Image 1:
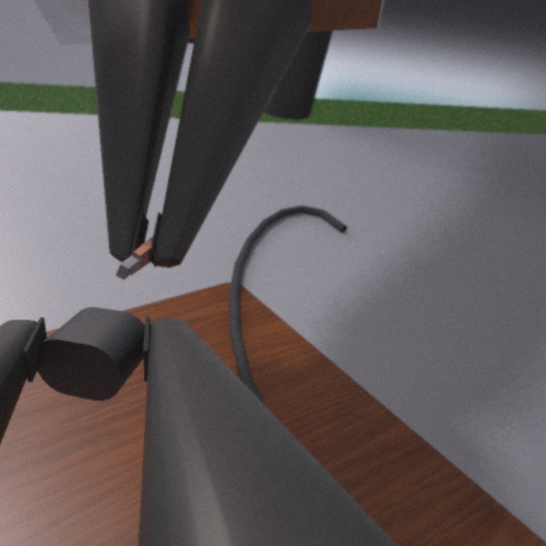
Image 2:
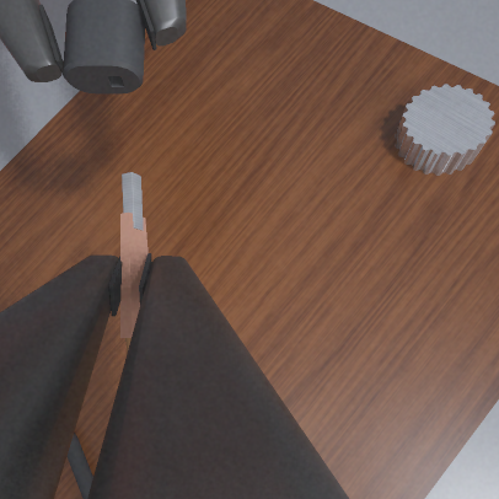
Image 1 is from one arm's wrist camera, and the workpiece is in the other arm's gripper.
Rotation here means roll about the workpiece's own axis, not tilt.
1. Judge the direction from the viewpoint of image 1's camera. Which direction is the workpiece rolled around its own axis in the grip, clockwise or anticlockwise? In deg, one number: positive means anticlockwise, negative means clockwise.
-25
